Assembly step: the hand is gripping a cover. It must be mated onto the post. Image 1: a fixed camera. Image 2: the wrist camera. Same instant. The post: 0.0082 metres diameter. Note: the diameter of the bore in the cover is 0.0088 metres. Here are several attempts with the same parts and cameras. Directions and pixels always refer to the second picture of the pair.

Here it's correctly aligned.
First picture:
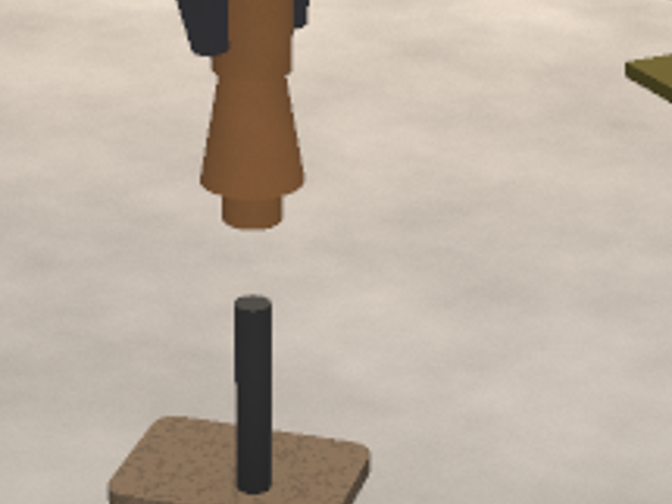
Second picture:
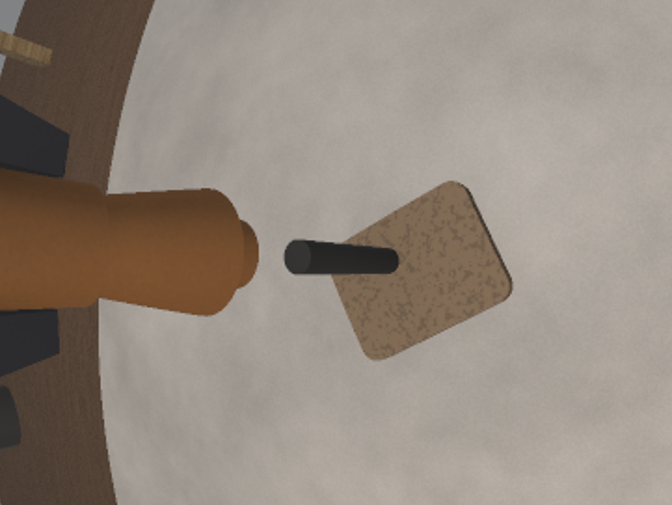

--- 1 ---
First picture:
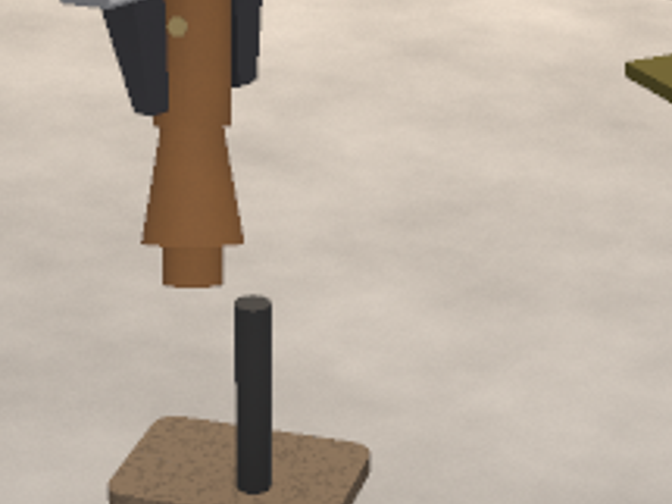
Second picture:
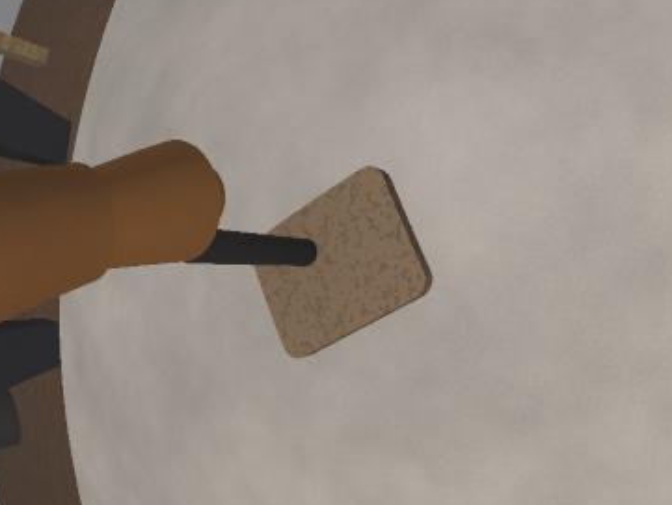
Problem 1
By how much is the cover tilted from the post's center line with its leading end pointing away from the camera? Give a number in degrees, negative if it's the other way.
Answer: 16
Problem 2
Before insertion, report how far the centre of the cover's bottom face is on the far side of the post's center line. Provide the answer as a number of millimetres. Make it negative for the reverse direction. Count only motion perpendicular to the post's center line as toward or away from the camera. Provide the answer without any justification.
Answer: -8.2
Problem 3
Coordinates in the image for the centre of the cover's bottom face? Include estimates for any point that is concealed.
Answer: [200, 196]

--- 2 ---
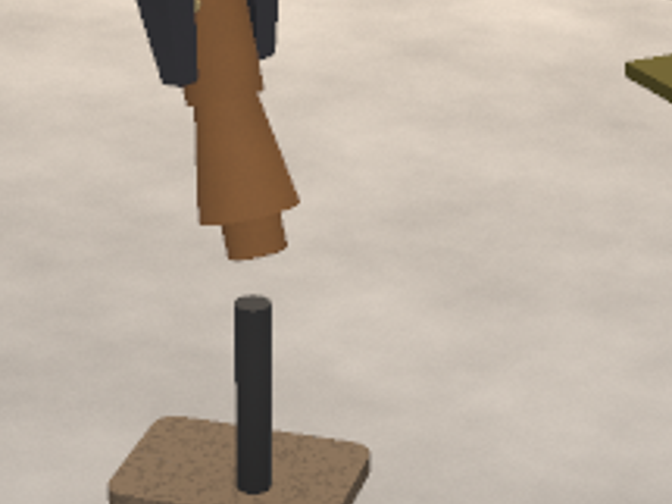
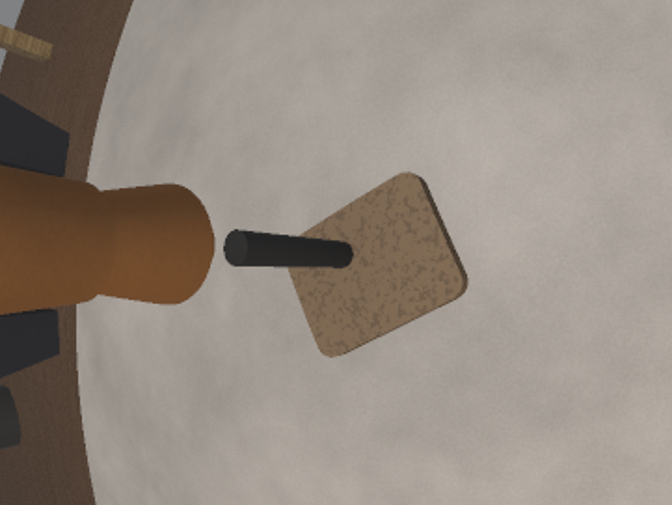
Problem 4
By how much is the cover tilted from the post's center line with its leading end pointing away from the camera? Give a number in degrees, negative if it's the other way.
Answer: 18
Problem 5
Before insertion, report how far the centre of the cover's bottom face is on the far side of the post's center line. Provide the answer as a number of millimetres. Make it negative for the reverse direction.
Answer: 1.6
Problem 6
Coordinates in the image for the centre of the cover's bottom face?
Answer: [189, 244]

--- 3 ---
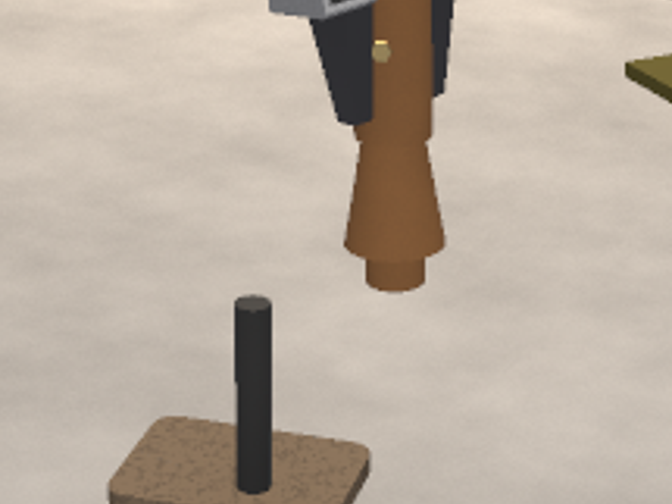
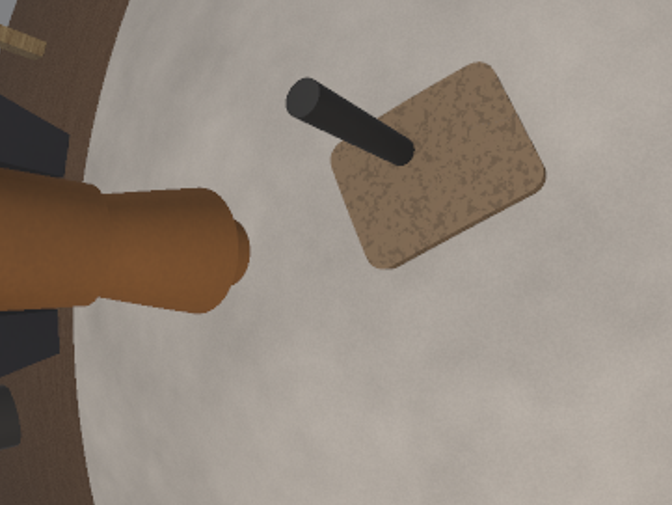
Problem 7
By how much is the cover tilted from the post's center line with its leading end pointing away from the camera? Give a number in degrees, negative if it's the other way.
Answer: 3
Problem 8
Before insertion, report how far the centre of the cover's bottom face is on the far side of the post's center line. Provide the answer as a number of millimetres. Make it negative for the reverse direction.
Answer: 8.5
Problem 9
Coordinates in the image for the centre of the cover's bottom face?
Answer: [226, 252]
